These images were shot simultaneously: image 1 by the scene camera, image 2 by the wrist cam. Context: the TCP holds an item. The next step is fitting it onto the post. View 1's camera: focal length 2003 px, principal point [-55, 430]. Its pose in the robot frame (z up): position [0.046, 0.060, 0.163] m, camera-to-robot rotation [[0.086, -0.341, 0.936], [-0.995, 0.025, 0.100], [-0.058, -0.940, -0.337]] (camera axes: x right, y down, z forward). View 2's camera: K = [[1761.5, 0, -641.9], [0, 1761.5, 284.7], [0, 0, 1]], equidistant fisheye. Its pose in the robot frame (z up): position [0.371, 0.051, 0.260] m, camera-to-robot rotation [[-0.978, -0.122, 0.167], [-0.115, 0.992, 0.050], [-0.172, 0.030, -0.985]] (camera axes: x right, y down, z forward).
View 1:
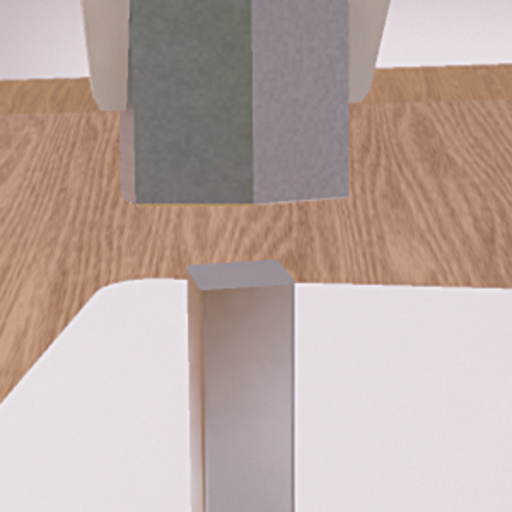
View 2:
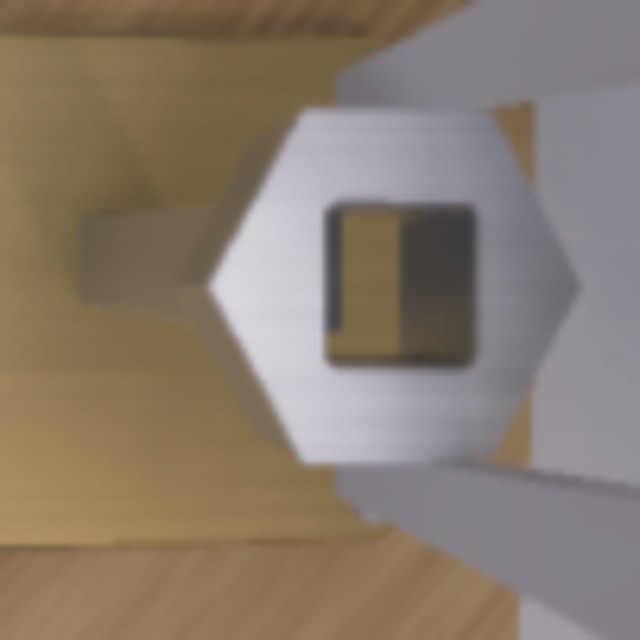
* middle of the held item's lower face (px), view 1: [231, 199]
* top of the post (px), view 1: [239, 274]
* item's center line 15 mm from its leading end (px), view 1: [230, 83]
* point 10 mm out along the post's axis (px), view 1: [239, 201]
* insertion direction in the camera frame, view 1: [0.06, 0.94, 0.34]
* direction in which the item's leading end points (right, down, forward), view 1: [0.04, 0.98, 0.17]
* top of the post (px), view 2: [285, 269]
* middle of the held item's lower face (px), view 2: [334, 284]
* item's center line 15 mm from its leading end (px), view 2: [369, 285]
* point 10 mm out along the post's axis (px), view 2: [320, 271]
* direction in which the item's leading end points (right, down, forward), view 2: [0.34, 0.00, 0.94]
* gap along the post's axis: 11 mm
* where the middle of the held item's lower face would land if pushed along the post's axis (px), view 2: [296, 281]
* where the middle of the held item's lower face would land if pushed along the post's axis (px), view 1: [232, 277]

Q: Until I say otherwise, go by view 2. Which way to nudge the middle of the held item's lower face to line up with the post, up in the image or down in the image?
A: up

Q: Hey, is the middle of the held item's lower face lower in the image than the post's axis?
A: yes

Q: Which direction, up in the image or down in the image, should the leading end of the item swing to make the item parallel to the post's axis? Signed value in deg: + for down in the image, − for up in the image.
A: -1

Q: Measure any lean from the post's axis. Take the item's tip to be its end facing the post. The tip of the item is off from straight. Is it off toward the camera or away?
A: away

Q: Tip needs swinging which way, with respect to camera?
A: Toward the camera.
